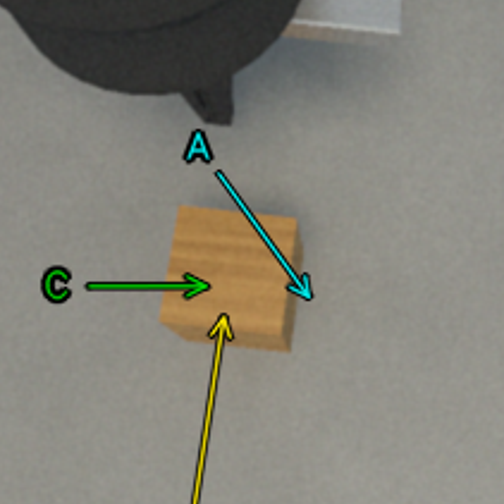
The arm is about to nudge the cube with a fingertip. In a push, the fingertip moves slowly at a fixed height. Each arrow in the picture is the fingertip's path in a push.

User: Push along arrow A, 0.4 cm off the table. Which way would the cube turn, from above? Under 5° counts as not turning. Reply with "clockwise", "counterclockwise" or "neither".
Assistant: clockwise
